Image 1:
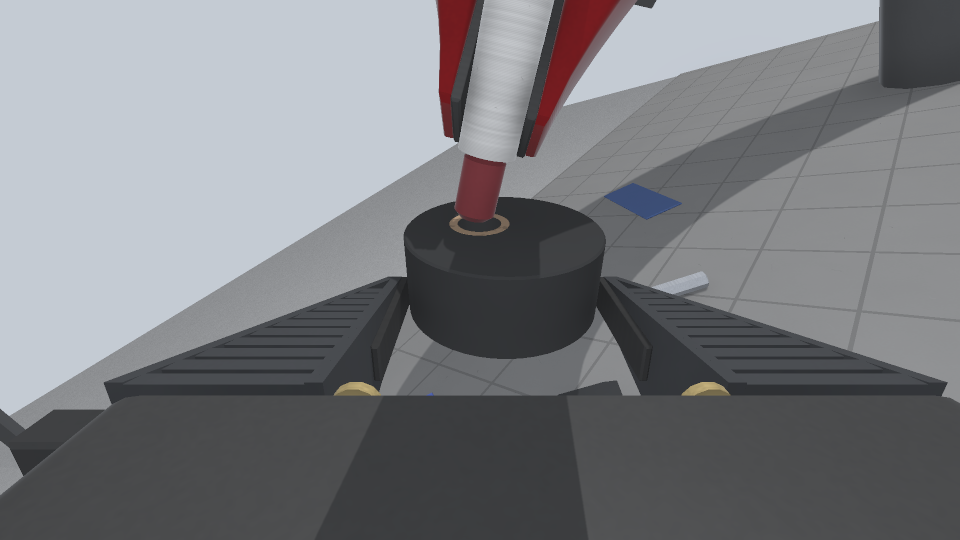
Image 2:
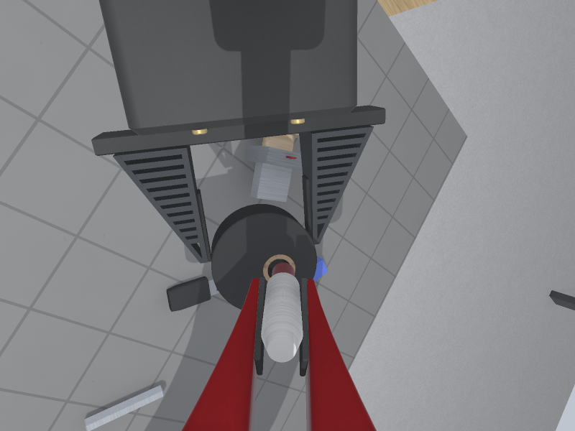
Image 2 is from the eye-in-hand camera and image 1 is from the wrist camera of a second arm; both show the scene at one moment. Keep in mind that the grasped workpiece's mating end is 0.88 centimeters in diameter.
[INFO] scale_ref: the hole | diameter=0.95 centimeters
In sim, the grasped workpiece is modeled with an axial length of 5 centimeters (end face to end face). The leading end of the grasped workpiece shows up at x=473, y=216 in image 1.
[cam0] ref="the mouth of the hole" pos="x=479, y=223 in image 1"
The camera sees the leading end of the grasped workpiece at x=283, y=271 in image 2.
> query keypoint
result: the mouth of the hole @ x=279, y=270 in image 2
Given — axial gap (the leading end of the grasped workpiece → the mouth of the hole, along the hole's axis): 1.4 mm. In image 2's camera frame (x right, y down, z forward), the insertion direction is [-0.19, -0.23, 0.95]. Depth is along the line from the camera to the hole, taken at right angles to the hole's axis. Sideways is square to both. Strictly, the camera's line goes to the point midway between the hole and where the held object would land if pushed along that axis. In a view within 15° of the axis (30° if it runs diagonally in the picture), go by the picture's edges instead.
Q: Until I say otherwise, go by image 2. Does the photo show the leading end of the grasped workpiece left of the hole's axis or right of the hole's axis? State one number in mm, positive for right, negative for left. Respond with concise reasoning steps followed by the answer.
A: Tip at x=283, y=271, hole at x=279, y=270
Gap along the axis ≈ 1.4 mm
Pushed straight in, it lands at x=282, y=270
Its miss has a component of 3.0 px right
Scale that way ≈ 2.52 px/mm
Offset = 3.0 / 2.52 = 1.2 mm
So: 1.2
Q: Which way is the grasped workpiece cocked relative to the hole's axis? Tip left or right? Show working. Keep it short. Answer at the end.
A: Tip at x=283, y=271
30 mm back along its center line: x=282, y=310
If it were straight, that would be at x=301, y=307
The difference has a component of 18.6 px left
At about 3.19 px/mm, that's 18.6 / 3.19 = 5.8 mm
Its back end leans asin(5.8 / 30) = 11° that way, so its tip points right
So: right
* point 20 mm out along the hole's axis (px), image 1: x=479, y=128
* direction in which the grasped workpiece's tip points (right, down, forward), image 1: [-0.20, 0.86, 0.46]
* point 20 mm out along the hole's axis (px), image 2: x=289, y=291
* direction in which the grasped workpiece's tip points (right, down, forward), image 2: [0.01, -0.26, 0.96]
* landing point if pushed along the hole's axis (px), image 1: x=473, y=222
